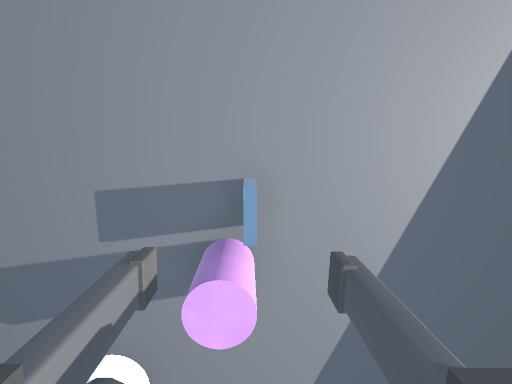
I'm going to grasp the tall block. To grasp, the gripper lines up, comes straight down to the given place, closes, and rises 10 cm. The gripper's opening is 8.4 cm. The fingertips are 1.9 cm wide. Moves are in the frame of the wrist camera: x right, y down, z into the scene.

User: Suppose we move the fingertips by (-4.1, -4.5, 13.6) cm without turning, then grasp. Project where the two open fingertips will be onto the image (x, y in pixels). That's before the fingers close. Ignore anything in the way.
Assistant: (164, 184) and (250, 186)

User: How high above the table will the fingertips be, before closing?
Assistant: 4.4 cm

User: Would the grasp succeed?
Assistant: No.

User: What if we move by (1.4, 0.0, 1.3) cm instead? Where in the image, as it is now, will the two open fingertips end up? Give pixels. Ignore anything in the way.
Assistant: (192, 262) and (348, 265)

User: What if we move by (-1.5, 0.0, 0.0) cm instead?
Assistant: (126, 268) and (298, 272)

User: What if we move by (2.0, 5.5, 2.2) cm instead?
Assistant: (206, 355) and (353, 356)

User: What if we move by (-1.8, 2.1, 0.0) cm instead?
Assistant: (120, 313) and (292, 315)
